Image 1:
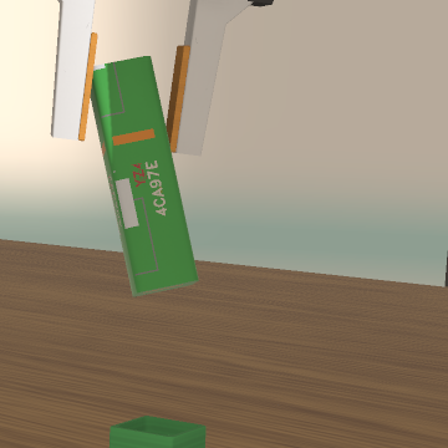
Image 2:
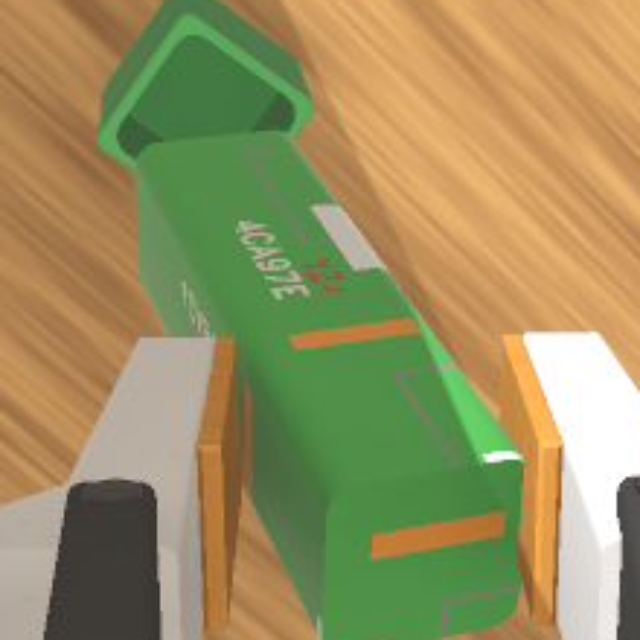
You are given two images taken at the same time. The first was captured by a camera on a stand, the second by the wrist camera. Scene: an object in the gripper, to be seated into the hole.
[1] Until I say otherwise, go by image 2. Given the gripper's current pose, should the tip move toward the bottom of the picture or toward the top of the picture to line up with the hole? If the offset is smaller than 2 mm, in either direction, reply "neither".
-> neither
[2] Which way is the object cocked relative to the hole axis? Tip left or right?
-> left
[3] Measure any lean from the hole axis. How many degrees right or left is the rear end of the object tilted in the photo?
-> 13° right.
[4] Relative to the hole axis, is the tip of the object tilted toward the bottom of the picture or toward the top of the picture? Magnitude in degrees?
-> 11 degrees up
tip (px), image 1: (165, 288)
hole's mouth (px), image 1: (158, 426)
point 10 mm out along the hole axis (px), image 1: (159, 396)
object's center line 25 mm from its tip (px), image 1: (149, 214)
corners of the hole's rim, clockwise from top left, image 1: (114, 426), (147, 416), (201, 425), (170, 436)
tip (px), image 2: (216, 211)
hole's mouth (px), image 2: (206, 125)
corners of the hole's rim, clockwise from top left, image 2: (188, 25), (304, 109), (223, 220), (108, 141)
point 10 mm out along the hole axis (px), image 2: (208, 141)
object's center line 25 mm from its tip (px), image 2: (273, 306)
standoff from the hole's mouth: 46.2 mm
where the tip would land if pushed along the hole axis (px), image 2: (205, 124)
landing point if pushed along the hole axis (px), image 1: (158, 426)
